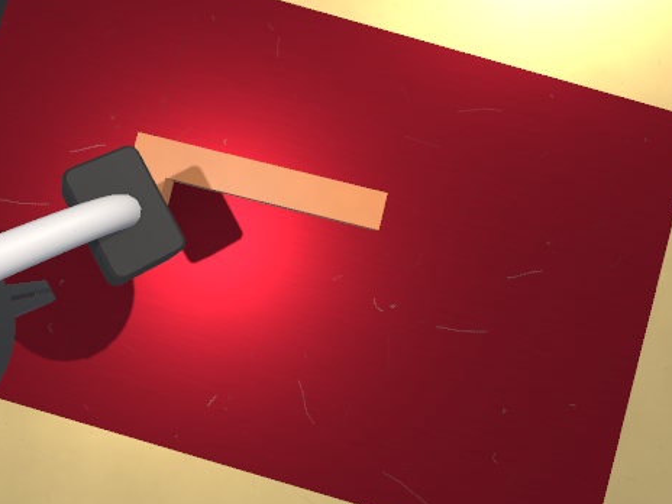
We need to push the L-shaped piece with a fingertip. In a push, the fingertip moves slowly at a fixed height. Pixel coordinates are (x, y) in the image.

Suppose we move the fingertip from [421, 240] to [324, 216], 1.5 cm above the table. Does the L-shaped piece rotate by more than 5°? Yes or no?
No
